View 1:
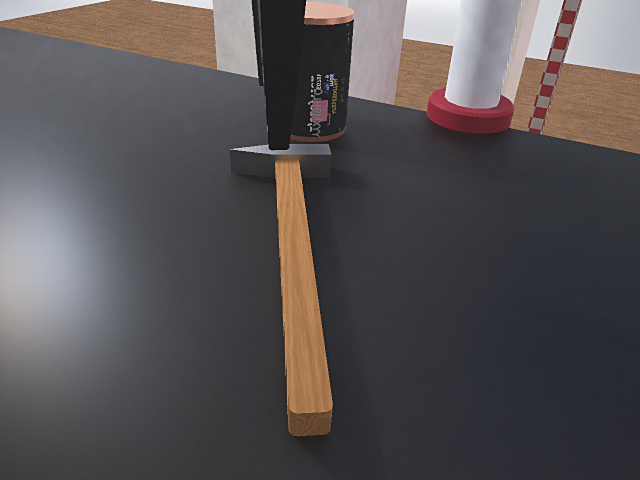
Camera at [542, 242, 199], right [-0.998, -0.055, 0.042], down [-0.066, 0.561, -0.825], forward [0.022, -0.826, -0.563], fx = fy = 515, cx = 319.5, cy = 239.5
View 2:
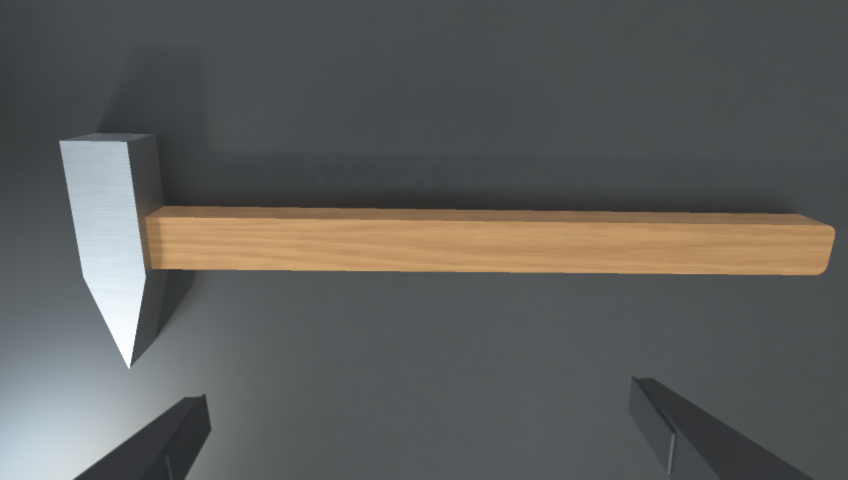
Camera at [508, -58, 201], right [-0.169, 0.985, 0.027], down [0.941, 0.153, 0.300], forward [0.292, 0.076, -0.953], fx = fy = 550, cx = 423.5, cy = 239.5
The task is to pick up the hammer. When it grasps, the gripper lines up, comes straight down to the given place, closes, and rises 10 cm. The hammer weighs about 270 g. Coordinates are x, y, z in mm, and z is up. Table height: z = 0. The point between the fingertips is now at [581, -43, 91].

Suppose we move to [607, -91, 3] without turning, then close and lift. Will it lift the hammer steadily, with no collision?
No.

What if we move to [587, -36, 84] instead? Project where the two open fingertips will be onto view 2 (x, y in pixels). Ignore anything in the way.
[244, 421] and [638, 405]
